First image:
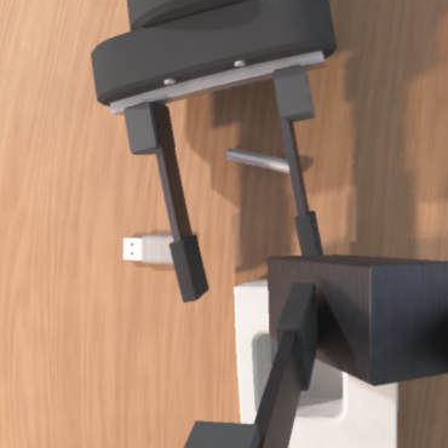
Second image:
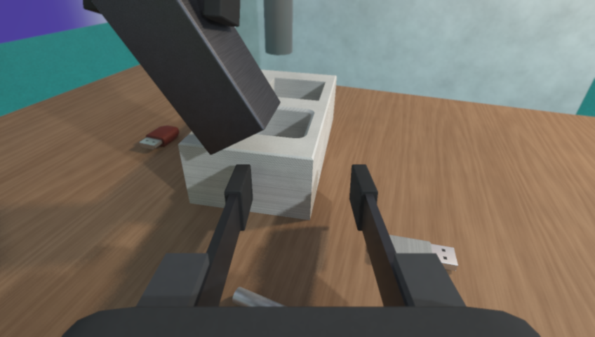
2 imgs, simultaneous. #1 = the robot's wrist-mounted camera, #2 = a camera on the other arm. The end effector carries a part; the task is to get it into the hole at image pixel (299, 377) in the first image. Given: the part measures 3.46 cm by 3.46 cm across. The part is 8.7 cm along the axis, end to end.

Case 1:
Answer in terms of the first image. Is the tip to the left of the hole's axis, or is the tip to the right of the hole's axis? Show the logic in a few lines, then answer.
Tip at (305, 295), hole at (299, 377)
Gap along the axis ≈ 13.0 mm
Pushed straight in, it lands at (309, 291)
Its miss has a component of 12.5 px to the right
Scale that way ≈ 2.13 px/mm
Offset = 12.5 / 2.13 = 5.9 mm
Final answer: Right
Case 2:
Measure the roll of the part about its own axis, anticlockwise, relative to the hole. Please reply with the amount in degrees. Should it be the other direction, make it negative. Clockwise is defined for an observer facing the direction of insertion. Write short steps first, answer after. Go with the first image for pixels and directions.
Across its tip, its midline runs from (304, 255) to (306, 334)
Matched to the hole, that would run from (304, 255) to (306, 334)
So it's rolled about 0°
Final answer: 0
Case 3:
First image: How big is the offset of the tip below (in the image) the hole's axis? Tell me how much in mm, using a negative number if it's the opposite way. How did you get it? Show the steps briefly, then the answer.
Tip at (305, 295), hole at (299, 377)
Gap along the axis ≈ 13.0 mm
Pushed straight in, it lands at (309, 291)
Its miss has a component of 85.8 px toward the top of the picture
Scale that way ≈ 2.12 px/mm
Offset = 85.8 / 2.12 = 40.5 mm
Final answer: -40.5
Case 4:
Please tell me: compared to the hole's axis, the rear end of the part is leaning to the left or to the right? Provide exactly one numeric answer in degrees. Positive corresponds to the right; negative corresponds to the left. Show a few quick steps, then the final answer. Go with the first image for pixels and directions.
Tip at (305, 295)
50 mm back along its center line: (360, 308)
If it were straight, that would be at (283, 312)
The difference has a component of 74.9 px to the right
At about 2.86 px/mm, that's 74.9 / 2.86 = 26.2 mm
Its rear end leans asin(26.2 / 50) = 32° that way, so its tip points to the left
Final answer: 32
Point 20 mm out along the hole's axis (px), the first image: (291, 389)
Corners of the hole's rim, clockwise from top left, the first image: (255, 334), (341, 335), (343, 419), (259, 416)
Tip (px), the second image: (247, 127)
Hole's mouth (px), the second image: (276, 119)
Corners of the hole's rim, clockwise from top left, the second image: (255, 104), (312, 110), (302, 137), (235, 130)
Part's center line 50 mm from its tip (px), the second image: (186, 39)
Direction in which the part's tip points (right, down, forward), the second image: [0.50, 0.78, 0.39]
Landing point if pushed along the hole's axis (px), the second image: (248, 149)
